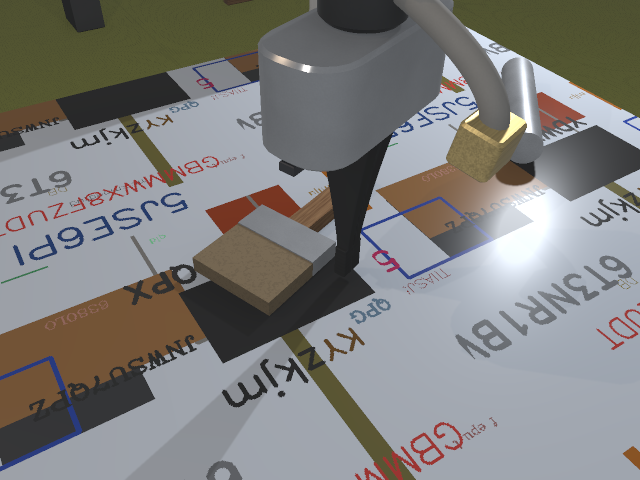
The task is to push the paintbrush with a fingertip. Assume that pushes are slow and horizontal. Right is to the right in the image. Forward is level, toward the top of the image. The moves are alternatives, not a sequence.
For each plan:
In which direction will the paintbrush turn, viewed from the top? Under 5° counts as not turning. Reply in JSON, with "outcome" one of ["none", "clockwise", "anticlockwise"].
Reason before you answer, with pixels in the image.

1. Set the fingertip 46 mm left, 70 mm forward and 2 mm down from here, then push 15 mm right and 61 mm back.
Center of mass: (287, 238)
Path: (283, 203) to (301, 259)
Looking along the push, its line passes 5 mm left of the center of mass.
Pushing on the left turns it clockwise.
Answer: {"outcome": "clockwise"}

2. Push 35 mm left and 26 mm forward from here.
Center of mass: (287, 238)
Path: (346, 267) to (295, 240)
The line of the push goes through the center of mass.
That leaves almost no lever to turn it.
Answer: {"outcome": "none"}
